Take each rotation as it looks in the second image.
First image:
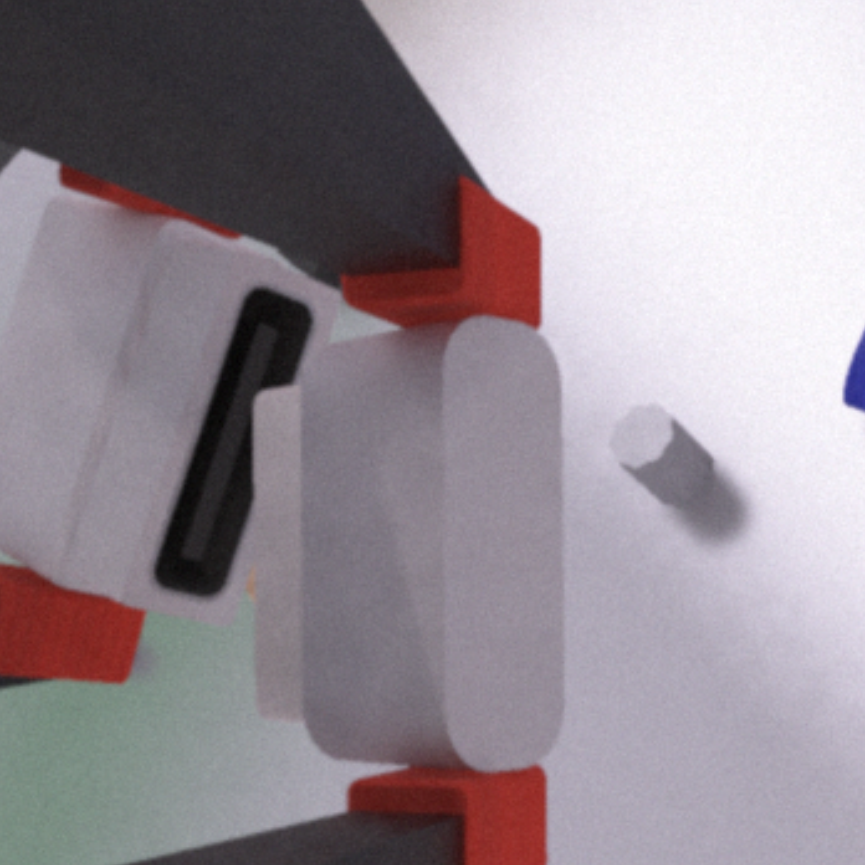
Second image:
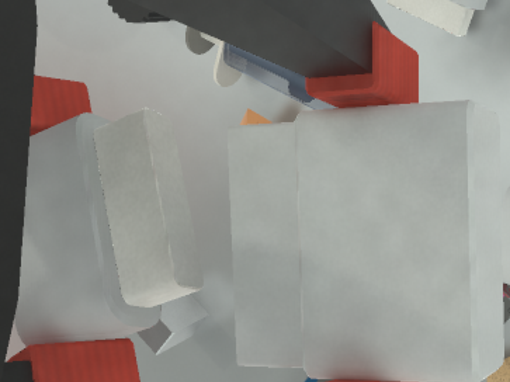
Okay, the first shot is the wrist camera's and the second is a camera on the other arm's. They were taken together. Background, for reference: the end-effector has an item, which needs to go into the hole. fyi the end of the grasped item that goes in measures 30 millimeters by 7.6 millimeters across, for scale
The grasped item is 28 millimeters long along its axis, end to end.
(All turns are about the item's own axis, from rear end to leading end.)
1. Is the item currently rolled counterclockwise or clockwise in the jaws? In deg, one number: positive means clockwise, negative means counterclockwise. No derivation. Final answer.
0
